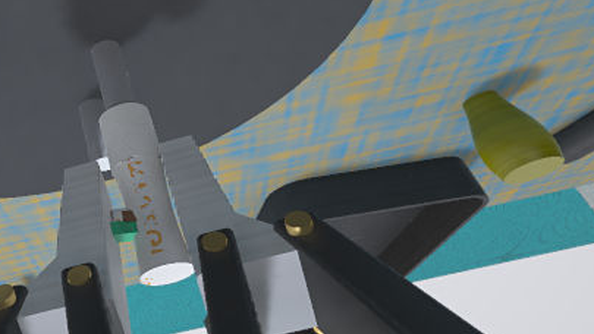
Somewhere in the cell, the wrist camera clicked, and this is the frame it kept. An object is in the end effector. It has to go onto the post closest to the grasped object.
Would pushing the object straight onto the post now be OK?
Yes. It's lined up and straight, so slide it straight on.
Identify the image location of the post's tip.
[121, 109]
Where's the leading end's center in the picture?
[123, 116]
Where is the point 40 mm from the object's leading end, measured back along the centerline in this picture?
[167, 273]
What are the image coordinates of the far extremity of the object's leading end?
[127, 128]
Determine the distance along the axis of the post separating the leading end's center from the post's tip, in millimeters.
2.0 mm
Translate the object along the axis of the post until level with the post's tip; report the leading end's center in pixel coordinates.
[121, 109]
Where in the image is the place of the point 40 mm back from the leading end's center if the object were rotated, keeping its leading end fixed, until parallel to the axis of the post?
[166, 274]
